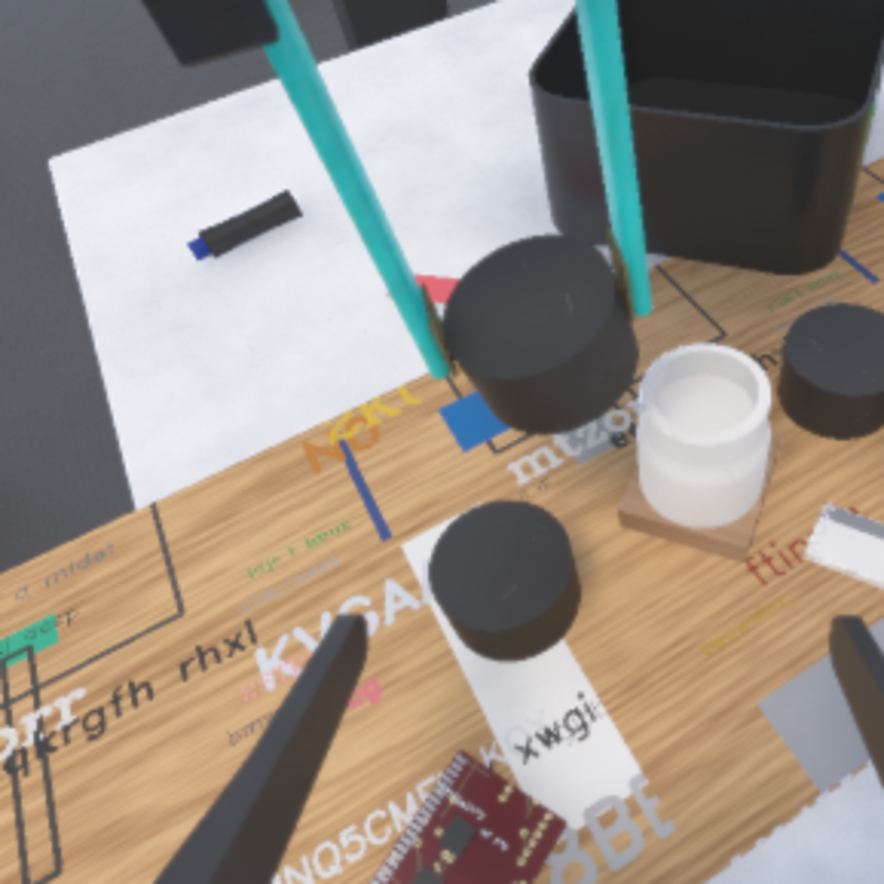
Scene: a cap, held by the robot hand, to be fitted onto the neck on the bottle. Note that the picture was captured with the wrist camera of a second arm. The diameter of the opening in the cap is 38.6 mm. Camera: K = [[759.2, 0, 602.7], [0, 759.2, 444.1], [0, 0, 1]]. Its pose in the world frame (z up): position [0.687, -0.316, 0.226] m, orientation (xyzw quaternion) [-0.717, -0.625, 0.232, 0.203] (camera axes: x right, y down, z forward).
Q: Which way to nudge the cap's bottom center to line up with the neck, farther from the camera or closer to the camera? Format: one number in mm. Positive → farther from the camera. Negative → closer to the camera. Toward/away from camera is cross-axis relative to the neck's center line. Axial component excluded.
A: 5.8
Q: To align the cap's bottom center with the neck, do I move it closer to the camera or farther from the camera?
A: Farther
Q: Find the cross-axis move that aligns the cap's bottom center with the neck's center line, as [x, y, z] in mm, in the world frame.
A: [-2.4, 39.9, 0.0]
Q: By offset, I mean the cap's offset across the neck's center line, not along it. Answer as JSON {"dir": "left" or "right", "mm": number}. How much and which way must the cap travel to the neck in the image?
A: {"dir": "right", "mm": 39.5}
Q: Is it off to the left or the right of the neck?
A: left
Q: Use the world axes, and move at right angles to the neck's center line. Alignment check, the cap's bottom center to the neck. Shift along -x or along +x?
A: -x
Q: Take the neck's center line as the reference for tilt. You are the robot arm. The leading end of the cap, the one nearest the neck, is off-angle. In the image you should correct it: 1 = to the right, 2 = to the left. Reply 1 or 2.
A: 2
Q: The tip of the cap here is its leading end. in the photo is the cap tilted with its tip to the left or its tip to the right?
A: right
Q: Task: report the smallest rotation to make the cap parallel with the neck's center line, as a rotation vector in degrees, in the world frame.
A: [-11, -4, 0]
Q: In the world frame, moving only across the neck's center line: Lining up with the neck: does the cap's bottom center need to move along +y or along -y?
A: +y
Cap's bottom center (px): (559, 365)
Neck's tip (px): (704, 390)
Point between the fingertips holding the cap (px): (538, 330)
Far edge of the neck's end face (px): (698, 344)
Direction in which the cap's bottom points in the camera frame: [0.25, 0.49, 0.83]
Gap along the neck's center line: 21.8 mm
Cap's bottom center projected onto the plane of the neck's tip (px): (568, 415)
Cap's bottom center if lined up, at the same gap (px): (707, 337)
